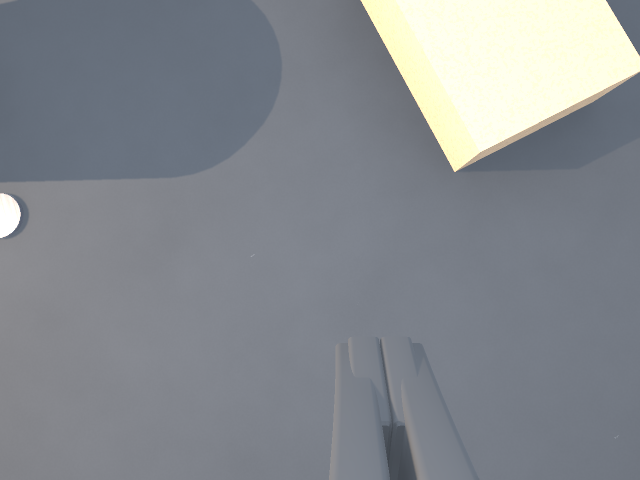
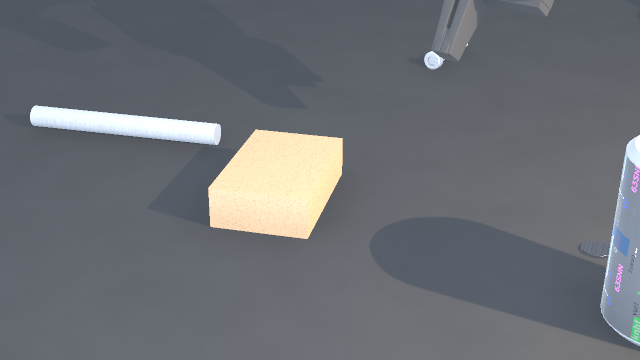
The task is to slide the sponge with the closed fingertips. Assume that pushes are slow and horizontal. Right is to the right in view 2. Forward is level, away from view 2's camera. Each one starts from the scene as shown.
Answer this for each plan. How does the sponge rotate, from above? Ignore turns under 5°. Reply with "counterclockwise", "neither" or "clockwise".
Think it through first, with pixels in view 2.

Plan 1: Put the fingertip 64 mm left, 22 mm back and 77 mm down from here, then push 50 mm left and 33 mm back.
Center of mass: (279, 180)
Path: (360, 160) to (295, 178)
The line of the push goes through the center of mass.
The fingertip meets that side 48° from head-on, so it slides along it, and the force ends up right of the center of mass.
That turns it counterclockwise.
Answer: counterclockwise

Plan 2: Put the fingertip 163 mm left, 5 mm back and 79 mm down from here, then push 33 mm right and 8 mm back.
Center of mass: (279, 180)
Path: (234, 152) to (275, 157)
Looking along the push, its line passes 47 mm left of the center of mass.
Pushing on the left turns it clockwise.
Answer: clockwise
